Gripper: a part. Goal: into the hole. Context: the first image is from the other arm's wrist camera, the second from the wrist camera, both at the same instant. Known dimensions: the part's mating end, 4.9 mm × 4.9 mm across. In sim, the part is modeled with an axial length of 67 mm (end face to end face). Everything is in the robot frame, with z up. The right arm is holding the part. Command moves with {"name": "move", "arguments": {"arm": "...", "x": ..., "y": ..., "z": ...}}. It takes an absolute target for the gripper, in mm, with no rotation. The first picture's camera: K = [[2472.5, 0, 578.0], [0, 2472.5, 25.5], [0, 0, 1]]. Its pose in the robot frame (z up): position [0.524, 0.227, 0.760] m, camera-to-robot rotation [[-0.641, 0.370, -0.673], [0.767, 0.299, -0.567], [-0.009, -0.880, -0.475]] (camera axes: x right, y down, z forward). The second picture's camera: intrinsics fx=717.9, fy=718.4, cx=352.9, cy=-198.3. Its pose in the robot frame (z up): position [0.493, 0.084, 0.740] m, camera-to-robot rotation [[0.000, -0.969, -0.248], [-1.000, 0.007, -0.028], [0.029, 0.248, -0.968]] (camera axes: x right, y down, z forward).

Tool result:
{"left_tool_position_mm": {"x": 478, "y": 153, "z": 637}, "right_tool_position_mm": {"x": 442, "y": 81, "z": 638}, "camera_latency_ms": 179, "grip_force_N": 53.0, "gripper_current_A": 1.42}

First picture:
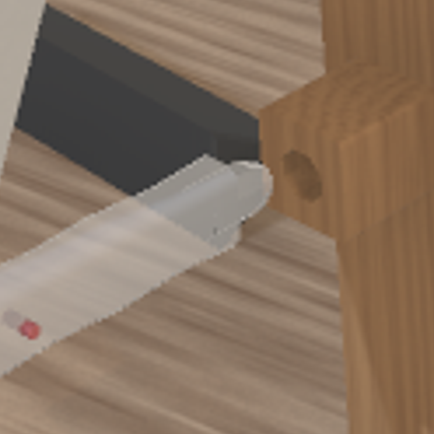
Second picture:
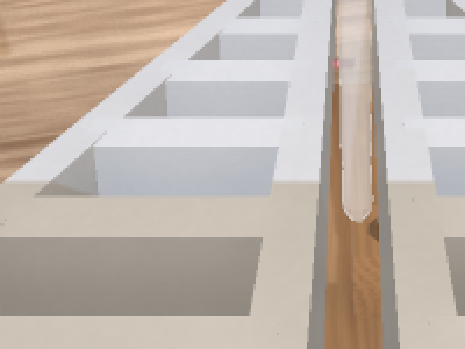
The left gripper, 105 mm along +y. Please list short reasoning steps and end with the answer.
Now at {"x": 478, "y": 153, "z": 637}
Move by {"x": 0, "y": 105, "z": 0}
x: 478 + 0 = 478
y: 153 + 105 = 258
z: 637 + 0 = 637
=> {"name": "move", "arguments": {"arm": "left", "x": 478, "y": 258, "z": 637}}
